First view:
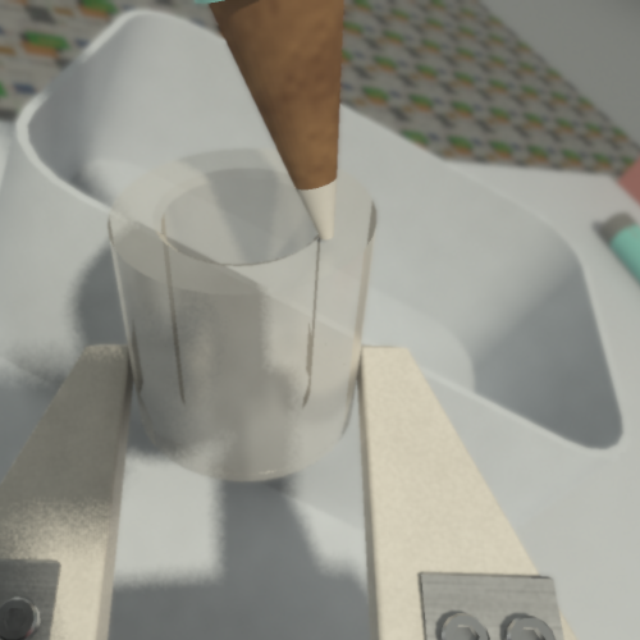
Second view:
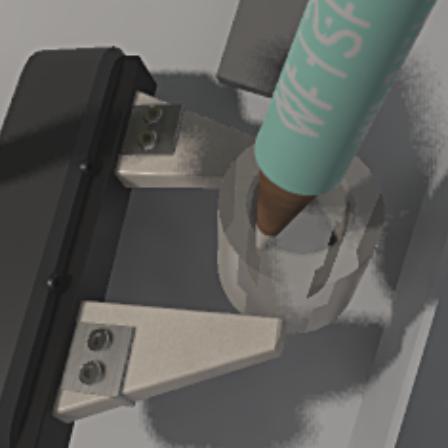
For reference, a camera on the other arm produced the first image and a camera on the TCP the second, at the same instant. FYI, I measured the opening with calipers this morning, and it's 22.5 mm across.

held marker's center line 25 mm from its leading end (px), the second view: (291, 175)
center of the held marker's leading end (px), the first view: (327, 236)
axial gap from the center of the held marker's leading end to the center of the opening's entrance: 0.10 cm
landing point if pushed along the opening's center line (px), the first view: (326, 243)
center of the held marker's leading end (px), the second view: (260, 245)
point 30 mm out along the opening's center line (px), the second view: (315, 140)
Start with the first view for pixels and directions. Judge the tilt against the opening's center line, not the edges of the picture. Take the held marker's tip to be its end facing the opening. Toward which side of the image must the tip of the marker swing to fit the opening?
Left
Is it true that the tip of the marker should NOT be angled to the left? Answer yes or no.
no
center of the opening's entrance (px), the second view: (300, 205)
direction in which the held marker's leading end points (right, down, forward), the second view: [-0.19, 0.68, 0.71]
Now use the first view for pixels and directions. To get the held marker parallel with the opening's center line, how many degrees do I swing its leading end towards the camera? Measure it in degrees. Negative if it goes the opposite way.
-9.8
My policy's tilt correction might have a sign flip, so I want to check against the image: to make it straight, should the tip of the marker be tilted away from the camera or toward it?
The tip should be tilted away from the camera.
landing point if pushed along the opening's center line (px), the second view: (259, 246)
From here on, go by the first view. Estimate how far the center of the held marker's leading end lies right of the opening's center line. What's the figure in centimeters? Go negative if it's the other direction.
+1.16
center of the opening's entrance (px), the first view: (240, 212)
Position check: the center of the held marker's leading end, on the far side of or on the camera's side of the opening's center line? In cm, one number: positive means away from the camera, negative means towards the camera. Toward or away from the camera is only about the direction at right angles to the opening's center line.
-0.76
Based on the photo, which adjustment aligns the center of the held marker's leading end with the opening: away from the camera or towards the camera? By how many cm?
0.76 cm away
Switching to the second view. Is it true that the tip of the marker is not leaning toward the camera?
No
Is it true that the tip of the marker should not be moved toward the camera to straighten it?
Yes
